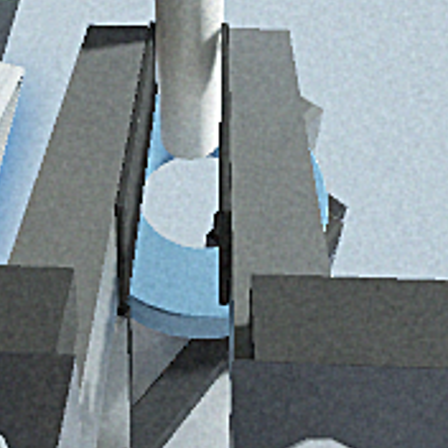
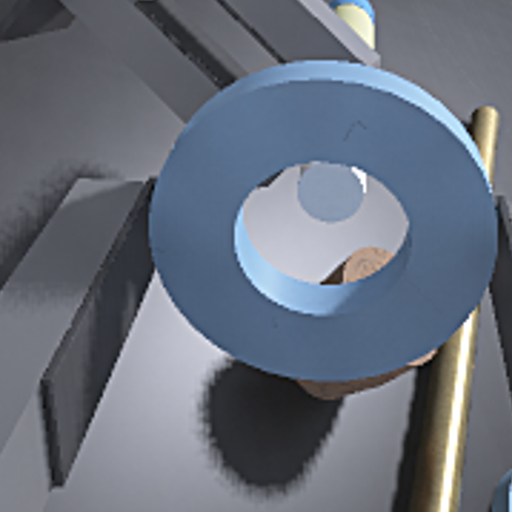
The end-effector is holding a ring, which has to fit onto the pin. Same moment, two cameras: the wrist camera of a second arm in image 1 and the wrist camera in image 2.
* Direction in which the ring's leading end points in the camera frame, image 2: [0.03, -0.37, 0.93]
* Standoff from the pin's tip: 10.2 mm
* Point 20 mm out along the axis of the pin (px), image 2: (321, 277)
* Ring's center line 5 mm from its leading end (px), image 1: (199, 205)
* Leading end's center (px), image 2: (325, 214)
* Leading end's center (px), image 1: (200, 186)
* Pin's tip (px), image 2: (330, 192)
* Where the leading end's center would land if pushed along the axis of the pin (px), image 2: (330, 176)
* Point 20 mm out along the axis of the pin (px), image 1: (190, 216)
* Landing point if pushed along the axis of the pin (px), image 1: (200, 143)
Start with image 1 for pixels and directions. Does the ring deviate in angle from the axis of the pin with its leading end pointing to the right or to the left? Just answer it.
Right
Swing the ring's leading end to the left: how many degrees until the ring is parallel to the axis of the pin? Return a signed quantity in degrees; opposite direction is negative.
2
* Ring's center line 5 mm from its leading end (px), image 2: (323, 237)
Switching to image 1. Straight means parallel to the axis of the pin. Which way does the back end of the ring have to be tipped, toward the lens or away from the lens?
Toward the lens
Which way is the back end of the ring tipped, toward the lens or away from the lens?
Away from the lens
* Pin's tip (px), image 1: (190, 134)
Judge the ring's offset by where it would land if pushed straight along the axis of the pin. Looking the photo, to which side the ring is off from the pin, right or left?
Right
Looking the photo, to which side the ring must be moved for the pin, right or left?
Left
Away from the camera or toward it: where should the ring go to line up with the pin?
Away from it
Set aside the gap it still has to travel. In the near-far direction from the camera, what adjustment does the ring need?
Move it farther from the camera.
